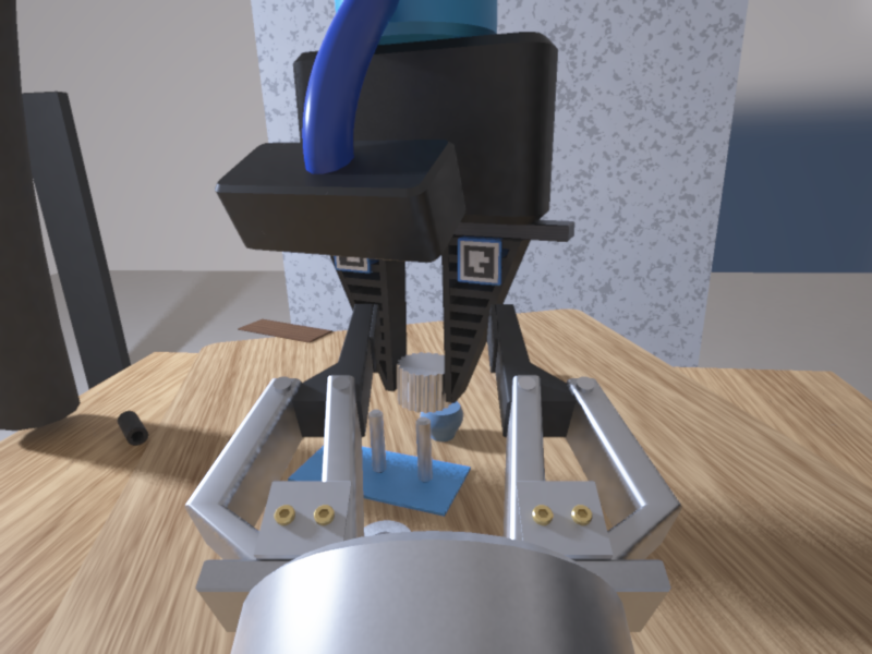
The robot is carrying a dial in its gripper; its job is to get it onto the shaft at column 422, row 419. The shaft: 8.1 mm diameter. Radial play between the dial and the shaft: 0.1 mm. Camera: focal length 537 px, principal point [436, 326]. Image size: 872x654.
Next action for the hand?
Swing the dial's top 3.1 degrees left, pivoting on its bottom. Move the dial 1.4 mm left and 36.6 mm away from the camera. Then slide it straight on.
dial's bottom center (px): [425, 399]
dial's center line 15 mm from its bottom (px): [425, 369]
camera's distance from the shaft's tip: 29.3 cm
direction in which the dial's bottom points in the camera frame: [-0.02, 0.94, 0.35]
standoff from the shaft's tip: 29.9 mm
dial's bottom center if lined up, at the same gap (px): [420, 367]
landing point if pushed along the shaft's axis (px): [427, 456]
